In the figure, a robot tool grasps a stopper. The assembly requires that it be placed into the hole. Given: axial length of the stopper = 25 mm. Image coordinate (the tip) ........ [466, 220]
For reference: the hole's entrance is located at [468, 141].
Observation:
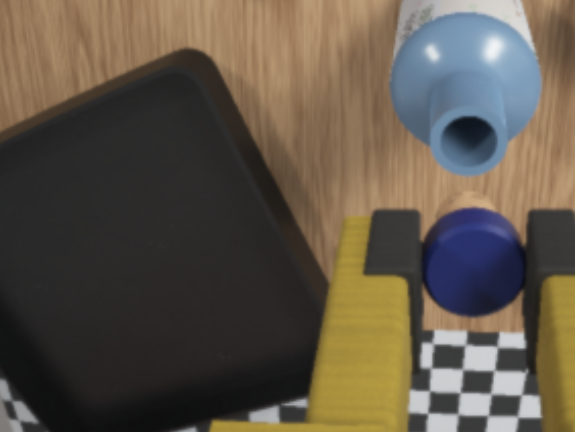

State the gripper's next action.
Tilt the stopper's rear end 2.9 degrees left and 7.4 degrees farther from the camera, pivoting on its tip. Shift the stopper 2 mm right and 2 mm farther from the camera. Then slide it straight in.
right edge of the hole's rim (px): [497, 140]
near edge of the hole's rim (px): [467, 115]
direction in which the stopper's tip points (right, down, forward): [-0.06, -0.44, 0.90]
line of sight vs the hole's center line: 26.1 degrees
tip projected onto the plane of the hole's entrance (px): [462, 135]
